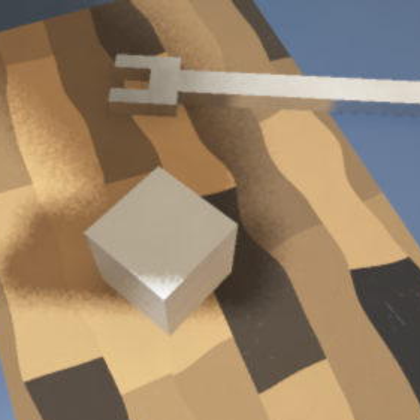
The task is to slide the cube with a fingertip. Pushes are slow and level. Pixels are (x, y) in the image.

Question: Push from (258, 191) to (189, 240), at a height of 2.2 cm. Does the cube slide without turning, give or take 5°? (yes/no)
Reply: yes
